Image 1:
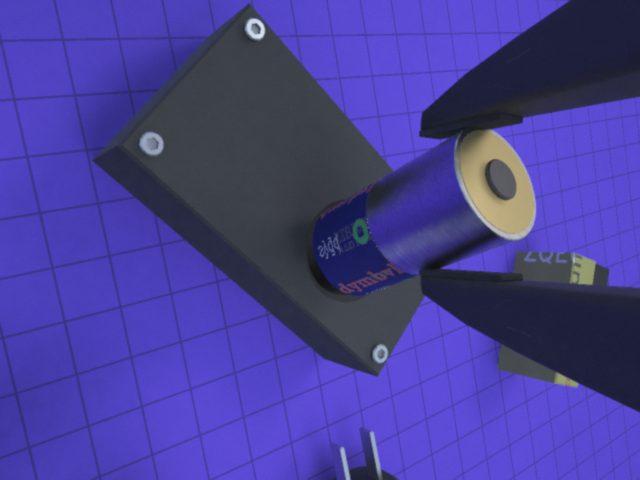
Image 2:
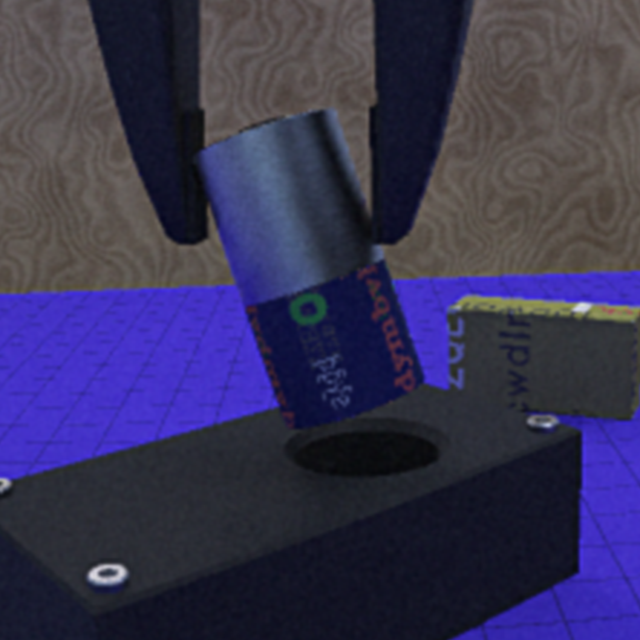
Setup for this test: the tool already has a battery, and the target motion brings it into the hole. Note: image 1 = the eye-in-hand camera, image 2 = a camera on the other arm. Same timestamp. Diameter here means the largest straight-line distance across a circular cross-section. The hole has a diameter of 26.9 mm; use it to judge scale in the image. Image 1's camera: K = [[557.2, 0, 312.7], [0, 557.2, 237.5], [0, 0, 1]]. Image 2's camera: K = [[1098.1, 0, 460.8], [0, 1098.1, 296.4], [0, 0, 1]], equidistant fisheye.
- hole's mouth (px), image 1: (348, 250)
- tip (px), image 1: (350, 250)
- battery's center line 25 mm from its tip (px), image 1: (413, 220)
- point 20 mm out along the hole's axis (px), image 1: (391, 252)
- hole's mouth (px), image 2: (367, 445)
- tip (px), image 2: (355, 403)
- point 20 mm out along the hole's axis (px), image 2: (362, 340)
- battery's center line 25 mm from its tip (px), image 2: (309, 268)
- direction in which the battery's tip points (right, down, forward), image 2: [0.31, 0.94, 0.11]
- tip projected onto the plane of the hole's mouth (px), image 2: (358, 458)
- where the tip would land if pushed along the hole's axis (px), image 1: (329, 249)

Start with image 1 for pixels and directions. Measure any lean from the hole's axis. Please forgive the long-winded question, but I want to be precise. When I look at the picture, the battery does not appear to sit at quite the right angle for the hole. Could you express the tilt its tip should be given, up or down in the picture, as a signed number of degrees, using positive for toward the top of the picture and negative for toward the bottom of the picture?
+18°

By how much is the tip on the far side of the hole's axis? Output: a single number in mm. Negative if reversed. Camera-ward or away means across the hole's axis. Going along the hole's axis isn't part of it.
-6.8

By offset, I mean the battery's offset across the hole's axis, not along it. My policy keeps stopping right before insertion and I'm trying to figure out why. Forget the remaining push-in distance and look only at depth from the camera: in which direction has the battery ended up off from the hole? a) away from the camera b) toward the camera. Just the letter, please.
b

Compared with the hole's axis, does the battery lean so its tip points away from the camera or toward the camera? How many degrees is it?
4° toward

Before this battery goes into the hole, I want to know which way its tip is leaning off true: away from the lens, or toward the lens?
Toward the lens
